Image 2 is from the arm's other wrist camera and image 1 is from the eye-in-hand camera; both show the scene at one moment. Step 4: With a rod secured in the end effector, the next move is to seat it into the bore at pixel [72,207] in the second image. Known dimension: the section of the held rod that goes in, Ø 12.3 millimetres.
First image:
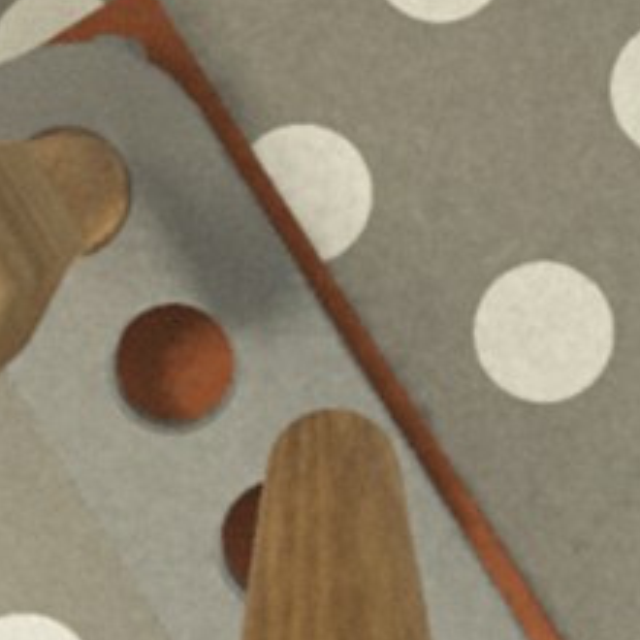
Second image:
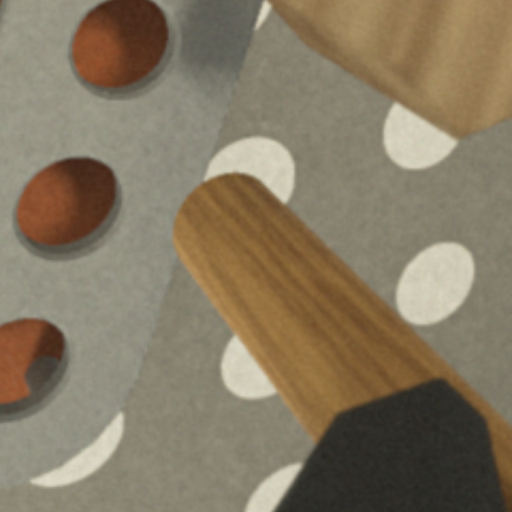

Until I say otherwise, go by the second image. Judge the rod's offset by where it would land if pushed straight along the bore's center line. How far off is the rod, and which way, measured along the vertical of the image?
3 mm toward the top
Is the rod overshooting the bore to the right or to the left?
right
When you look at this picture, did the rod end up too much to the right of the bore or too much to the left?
right
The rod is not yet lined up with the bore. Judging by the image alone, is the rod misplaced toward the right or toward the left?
Toward the right
